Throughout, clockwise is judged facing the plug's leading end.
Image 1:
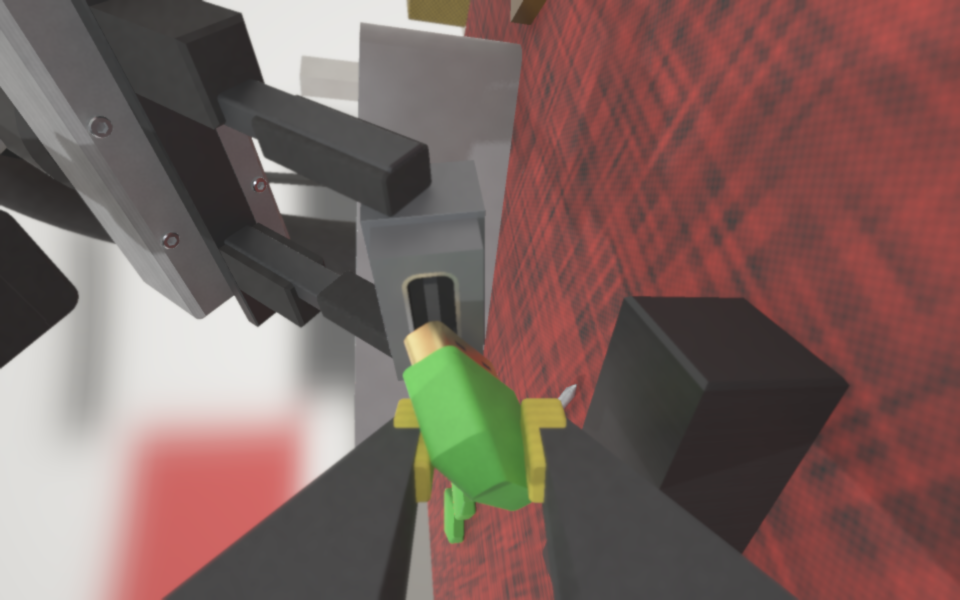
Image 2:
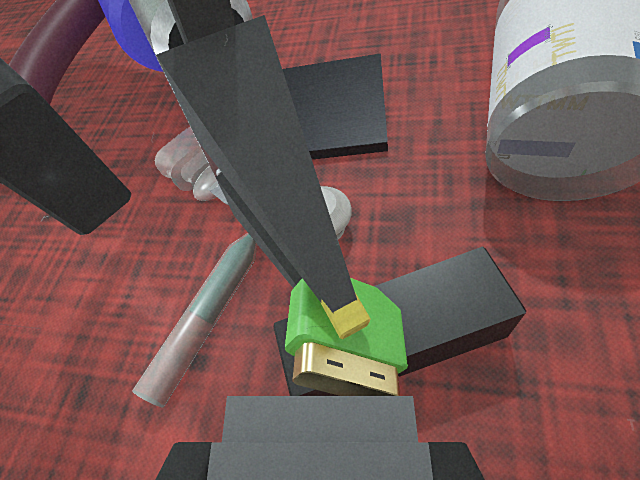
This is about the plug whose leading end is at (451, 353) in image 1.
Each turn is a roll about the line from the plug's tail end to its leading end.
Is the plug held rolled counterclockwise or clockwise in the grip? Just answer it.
clockwise
